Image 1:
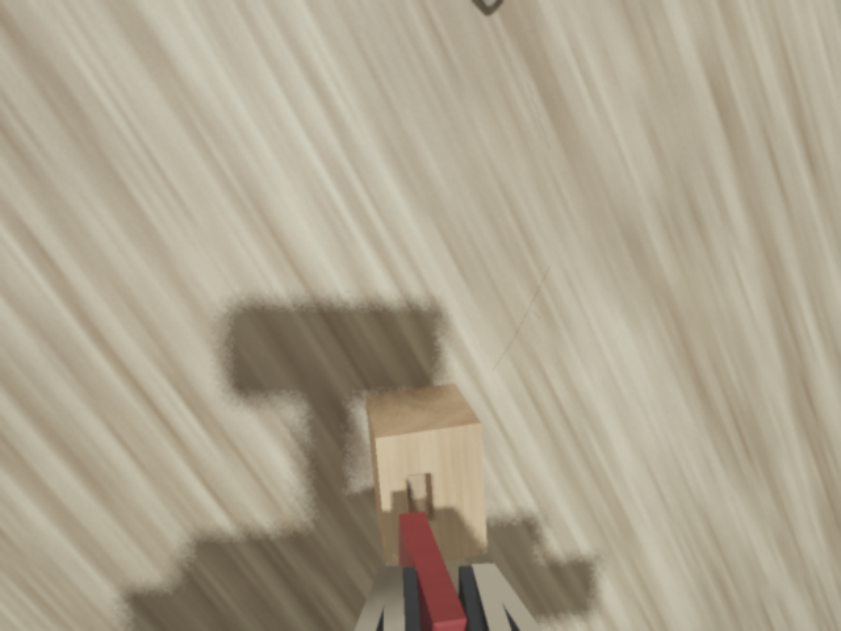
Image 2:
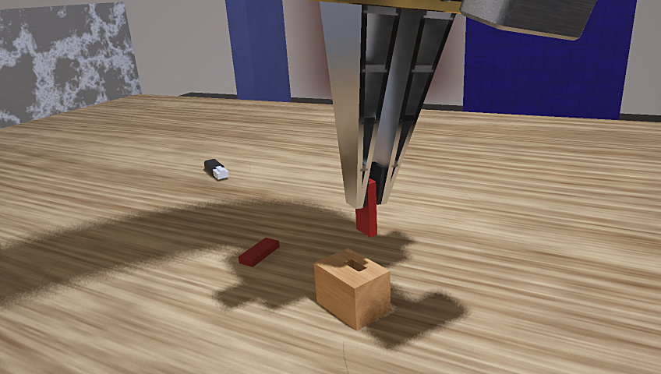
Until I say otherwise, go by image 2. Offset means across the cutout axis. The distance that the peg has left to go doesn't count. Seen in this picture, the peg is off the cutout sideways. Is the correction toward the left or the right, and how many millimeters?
Toward the left, 7.0 mm

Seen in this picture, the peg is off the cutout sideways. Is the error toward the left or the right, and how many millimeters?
Toward the right, 7.0 mm

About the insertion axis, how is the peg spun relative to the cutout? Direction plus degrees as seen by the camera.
CW 5°

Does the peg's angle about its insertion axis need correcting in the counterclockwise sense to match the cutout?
Yes.

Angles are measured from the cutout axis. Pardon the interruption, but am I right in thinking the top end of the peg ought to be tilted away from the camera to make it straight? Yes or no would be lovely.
Yes

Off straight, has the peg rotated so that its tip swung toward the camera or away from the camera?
Away from the camera

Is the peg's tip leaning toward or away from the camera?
It's leaning away from the camera.
